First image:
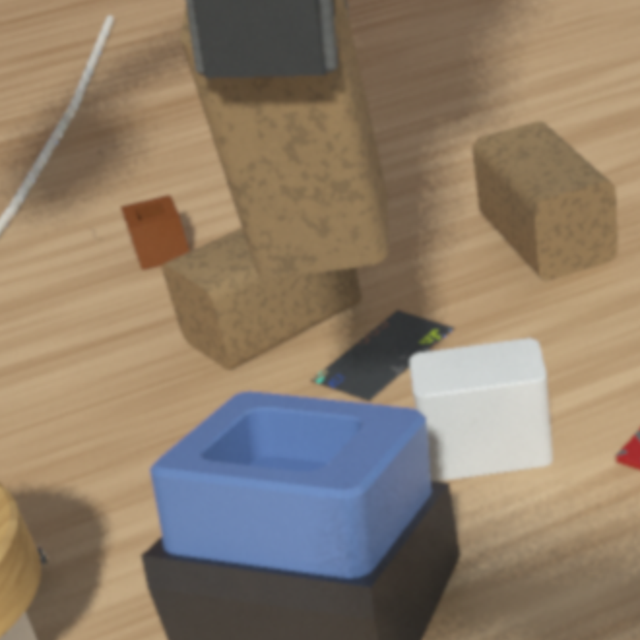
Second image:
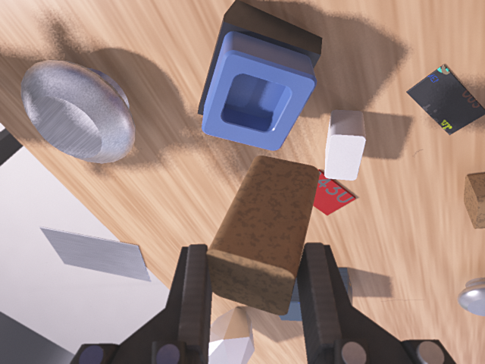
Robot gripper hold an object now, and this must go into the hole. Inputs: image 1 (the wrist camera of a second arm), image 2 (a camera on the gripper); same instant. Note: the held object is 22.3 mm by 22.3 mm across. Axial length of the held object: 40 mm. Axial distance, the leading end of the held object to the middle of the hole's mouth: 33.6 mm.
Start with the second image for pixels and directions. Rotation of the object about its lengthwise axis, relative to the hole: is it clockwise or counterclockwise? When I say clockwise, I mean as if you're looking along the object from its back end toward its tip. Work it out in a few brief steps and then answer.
Across its tip, its midline runs from (252, 178) to (315, 193)
Matched to the hole, that would run from (254, 171) to (312, 200)
So it's rolled about 19° counterclockwise
Answer: counterclockwise
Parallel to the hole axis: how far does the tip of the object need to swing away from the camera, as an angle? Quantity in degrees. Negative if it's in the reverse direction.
-9
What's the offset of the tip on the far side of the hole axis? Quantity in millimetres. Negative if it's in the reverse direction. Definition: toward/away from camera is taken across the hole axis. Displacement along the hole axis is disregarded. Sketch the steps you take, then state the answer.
The second image: tip at (283, 185), hole at (255, 105)
The first image: tip at (322, 231), hole at (283, 437)
Let g be the gap along the axis, d the offset away from the second image's camera, and s the offset to the right in the second image
s ≈ 7.5 mm
In the second image it looks 27.6 mm out along the axis: 0.57 g + 0.82 d - 0.04 s = 27.6
In the first image it looks 33.7 mm out along the axis: 0.91 g - 0.01 d + 0.41 s = 33.7
Solving: g = 33.8 mm, d = 10.6 mm
Answer: 10.6
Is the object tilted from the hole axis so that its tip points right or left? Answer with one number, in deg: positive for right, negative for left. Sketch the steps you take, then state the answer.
Tip at (283, 185)
30 mm back along its center line: (259, 254)
If it were straight, that would be at (293, 265)
The difference has a component of 32.9 px left
At about 3.56 px/mm, that's 32.9 / 3.56 = 9.2 mm
Its back end leans asin(9.2 / 30) = 18° that way, so its tip points right
Answer: 18
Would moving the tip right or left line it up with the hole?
left
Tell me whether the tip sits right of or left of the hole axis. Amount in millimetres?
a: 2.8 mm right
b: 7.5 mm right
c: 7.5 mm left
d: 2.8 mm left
b
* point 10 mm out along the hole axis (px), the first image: (276, 384)
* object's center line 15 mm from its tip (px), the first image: (301, 151)
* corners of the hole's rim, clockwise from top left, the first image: (194, 457), (253, 406), (367, 418), (316, 472)
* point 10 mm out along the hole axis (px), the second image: (256, 121)
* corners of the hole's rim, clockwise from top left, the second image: (236, 71), (294, 89), (271, 134), (219, 120)
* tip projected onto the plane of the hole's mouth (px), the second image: (275, 124)
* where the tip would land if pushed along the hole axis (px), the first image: (341, 415)
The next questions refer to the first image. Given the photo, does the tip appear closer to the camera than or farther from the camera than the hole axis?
farther
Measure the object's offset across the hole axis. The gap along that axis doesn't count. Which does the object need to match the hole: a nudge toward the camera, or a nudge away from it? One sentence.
It needs a nudge toward the camera.
